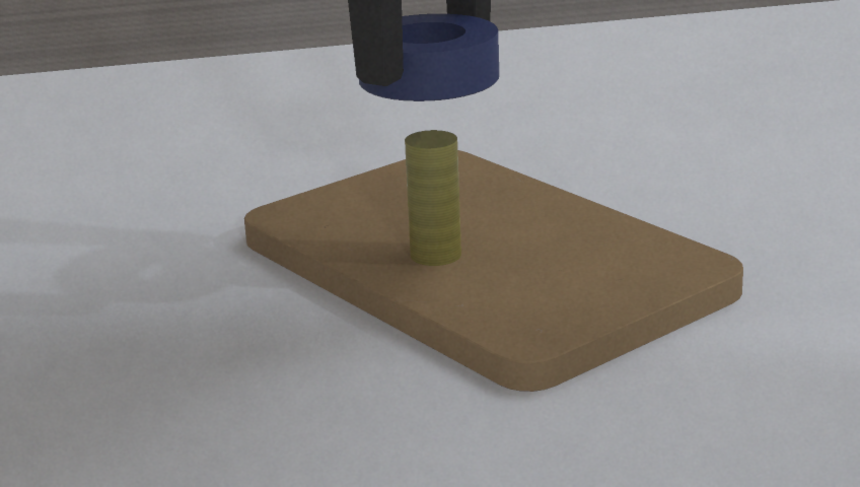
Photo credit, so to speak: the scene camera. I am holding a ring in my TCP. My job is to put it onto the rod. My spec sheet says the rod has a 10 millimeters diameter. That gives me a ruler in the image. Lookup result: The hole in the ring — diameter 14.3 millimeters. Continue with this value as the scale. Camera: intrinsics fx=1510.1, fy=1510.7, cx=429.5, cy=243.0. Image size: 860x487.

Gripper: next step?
It's lined up and straight, so slide it straight on.
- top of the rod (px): (431, 139)
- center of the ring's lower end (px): (429, 79)
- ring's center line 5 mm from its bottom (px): (427, 53)
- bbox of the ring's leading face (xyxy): [359, 59, 499, 101]
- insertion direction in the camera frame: [0.04, 0.91, 0.41]
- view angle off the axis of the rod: 70°
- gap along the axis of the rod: 11.8 mm
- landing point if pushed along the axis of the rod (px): (431, 139)
